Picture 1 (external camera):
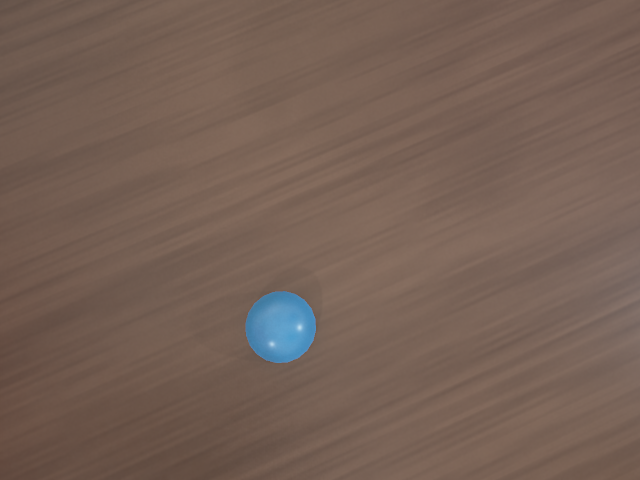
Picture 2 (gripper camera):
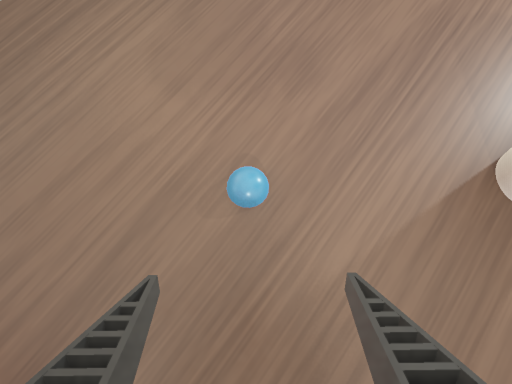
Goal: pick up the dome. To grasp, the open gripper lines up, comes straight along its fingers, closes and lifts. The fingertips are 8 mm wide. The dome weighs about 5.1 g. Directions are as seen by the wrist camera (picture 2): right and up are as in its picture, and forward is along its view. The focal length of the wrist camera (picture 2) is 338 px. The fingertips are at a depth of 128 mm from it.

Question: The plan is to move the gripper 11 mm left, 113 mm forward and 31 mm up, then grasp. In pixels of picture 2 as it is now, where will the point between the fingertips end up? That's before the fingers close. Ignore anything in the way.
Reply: [238, 195]

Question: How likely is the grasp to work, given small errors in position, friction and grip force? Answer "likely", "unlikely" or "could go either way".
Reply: unlikely

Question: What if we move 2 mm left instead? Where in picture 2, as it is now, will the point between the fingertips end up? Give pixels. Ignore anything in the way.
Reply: [248, 282]

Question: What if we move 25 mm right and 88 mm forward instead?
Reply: [292, 245]

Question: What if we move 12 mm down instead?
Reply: [252, 314]
